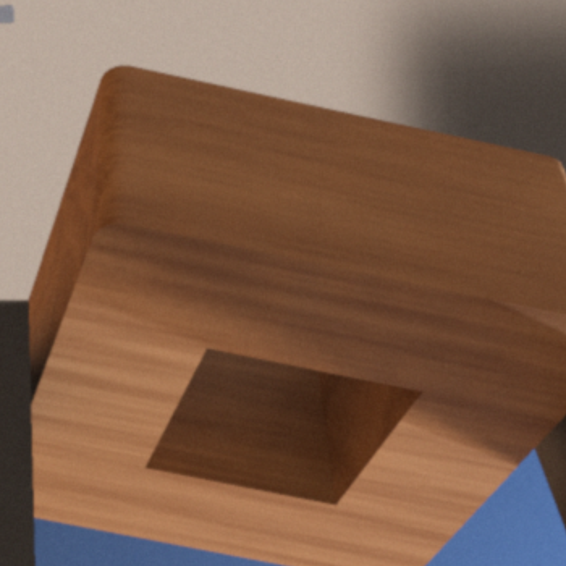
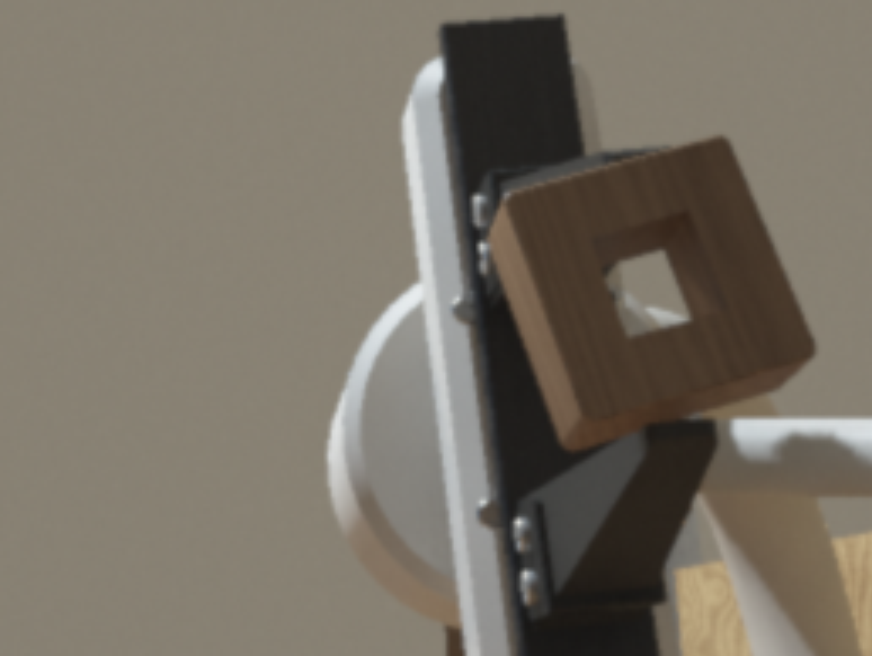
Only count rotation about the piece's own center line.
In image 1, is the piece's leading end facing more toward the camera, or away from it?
Away

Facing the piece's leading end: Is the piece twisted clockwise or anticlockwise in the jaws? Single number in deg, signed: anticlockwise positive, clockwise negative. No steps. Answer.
11
